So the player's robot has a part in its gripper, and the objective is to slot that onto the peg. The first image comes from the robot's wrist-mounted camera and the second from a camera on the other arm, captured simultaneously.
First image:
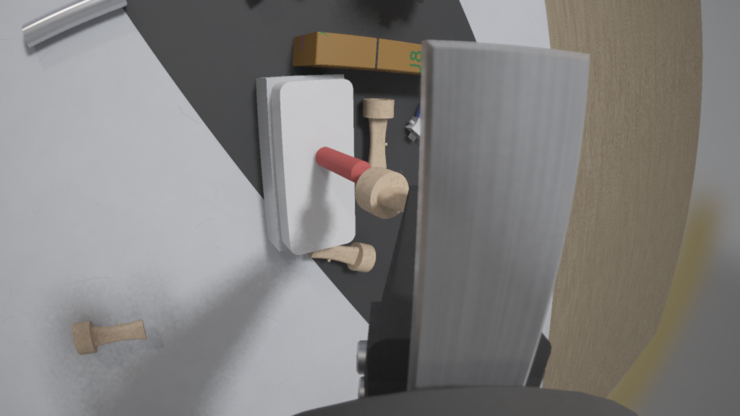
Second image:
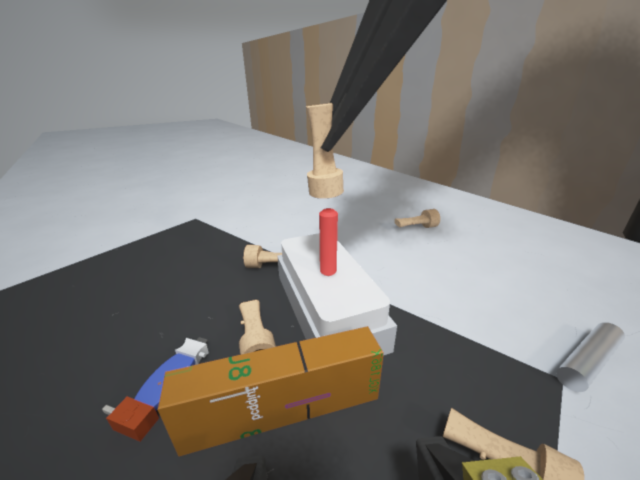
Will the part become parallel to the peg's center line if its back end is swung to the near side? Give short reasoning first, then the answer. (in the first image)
If it were straight, the part would be seen about 36° from end-on
It's seen about 40° from end-on
Its back end leans 40 - 36 = 4° to the far side, so its leading end points to the near side
Answer: Yes
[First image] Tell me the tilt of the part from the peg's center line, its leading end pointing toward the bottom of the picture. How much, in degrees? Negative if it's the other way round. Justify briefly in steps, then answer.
Leading end at (373, 188)
20 mm back along its center line: (400, 200)
If it were straight, that would be at (397, 200)
The difference has a component of 1.3 px toward the top of the picture
At about 2.28 px/mm, that's 1.3 / 2.28 = 0.6 mm
Its back end leans asin(0.6 / 20) = 2° that way, so its leading end points toward the bottom of the picture
Answer: 2
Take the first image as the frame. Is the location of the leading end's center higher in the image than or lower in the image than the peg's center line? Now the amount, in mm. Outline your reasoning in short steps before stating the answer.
Leading end at (373, 188), peg at (363, 173)
Gap along the axis ≈ 10.4 mm
Pushed straight on, it lands at (362, 183)
Its miss has a component of 8.9 px toward the bottom of the picture
Scale that way ≈ 2.01 px/mm
Offset = 8.9 / 2.01 = 4.4 mm
Answer: Lower, 4.4 mm
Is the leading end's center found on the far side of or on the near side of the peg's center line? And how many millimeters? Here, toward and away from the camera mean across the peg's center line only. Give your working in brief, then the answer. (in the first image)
The first image: leading end at (373, 188), peg at (363, 173)
The second image: leading end at (326, 192), peg at (328, 210)
Let g be the gap along the axis, d the offset away from the first image's camera, and s the offset downward in the first image
s ≈ 4.4 mm
In the first image it looks 7.3 mm out along the axis: 0.55 g + 0.83 d - 0.02 s = 7.3
In the second image it looks 11.4 mm out along the axis: 0.92 g + 0.06 d + 0.38 s = 11.4
Solving: g = 10.4 mm, d = 2.0 mm
Answer: Far side, 2.0 mm
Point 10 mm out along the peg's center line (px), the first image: (374, 178)
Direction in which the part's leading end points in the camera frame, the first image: [-0.58, -0.29, 0.76]
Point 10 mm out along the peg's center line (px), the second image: (328, 195)
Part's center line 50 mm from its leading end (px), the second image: (319, 106)
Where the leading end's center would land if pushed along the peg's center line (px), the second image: (326, 207)
